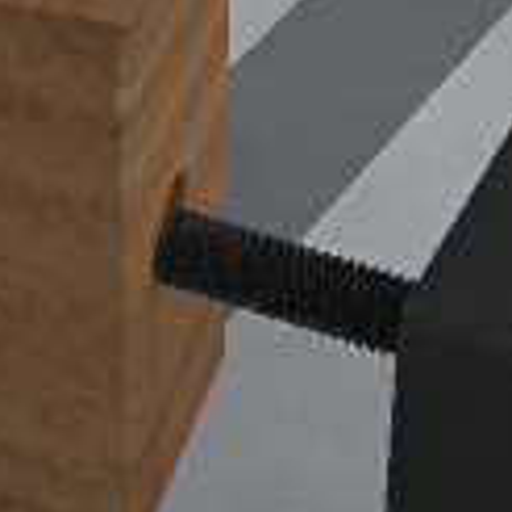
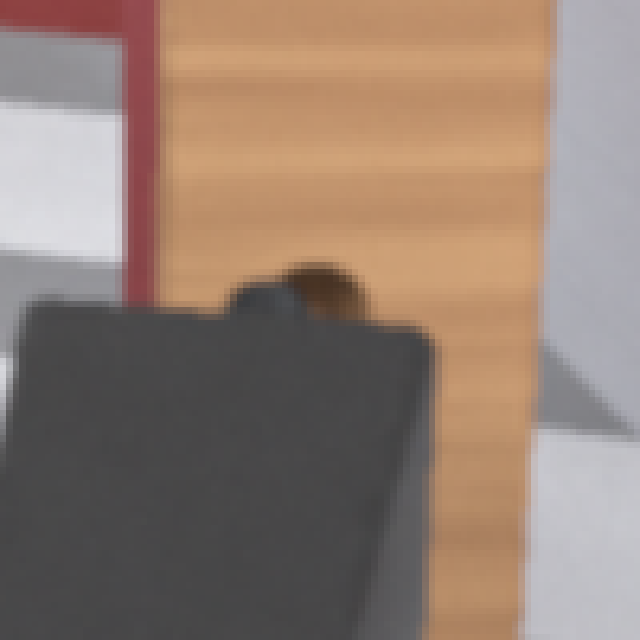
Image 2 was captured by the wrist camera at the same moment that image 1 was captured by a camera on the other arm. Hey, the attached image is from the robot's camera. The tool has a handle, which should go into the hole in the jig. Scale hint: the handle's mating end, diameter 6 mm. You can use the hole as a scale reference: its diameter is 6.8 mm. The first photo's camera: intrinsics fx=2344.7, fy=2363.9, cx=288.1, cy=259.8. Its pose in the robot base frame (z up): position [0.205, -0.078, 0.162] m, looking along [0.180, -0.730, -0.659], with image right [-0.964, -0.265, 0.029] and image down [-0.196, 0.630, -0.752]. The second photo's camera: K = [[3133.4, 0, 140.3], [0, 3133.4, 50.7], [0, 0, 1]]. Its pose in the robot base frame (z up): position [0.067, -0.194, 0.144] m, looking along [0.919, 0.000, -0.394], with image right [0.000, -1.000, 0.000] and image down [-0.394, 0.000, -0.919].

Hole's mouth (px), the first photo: [174, 218]
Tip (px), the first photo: [169, 244]
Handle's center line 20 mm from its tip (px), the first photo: [423, 324]
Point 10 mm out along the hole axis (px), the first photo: [304, 244]
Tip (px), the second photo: [268, 317]
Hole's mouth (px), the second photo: [315, 314]
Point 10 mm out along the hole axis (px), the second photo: [323, 391]
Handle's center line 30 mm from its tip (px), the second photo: [206, 566]
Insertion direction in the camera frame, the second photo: [0.00, -0.39, 0.92]
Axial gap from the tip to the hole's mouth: 0.6 mm
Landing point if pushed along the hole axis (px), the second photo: [267, 313]
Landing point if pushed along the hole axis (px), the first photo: [162, 242]
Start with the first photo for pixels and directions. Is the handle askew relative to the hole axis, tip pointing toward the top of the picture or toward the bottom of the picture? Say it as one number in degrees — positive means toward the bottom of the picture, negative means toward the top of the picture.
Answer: -5
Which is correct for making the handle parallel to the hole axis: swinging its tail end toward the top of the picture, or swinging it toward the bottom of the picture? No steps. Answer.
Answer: Up
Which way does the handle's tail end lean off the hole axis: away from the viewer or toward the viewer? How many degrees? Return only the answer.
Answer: Toward, 7°
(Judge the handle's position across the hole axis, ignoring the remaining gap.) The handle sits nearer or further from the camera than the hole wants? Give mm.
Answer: Nearer, 2.3 mm.
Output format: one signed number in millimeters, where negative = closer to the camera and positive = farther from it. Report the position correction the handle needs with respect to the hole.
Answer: 2.3
